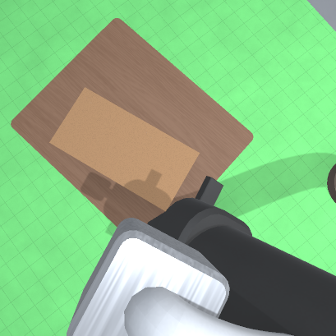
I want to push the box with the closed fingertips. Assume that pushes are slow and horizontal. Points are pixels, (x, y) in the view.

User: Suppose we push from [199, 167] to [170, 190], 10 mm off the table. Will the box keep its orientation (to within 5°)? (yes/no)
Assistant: no
